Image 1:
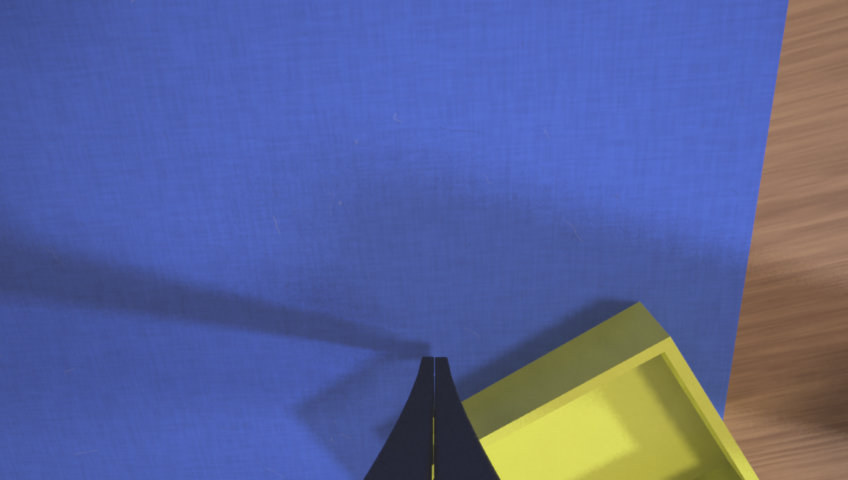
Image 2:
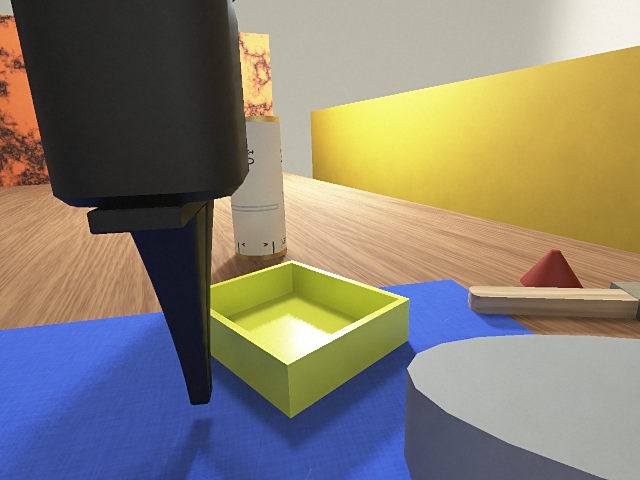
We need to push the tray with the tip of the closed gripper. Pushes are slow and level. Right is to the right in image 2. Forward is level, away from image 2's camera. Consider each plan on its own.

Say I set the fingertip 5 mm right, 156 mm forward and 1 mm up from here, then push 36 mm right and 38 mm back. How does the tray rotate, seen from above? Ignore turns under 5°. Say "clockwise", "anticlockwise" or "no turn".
clockwise

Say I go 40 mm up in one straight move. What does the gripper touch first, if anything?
Nothing

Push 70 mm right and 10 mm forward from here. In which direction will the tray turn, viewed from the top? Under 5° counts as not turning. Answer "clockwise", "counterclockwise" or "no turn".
counterclockwise
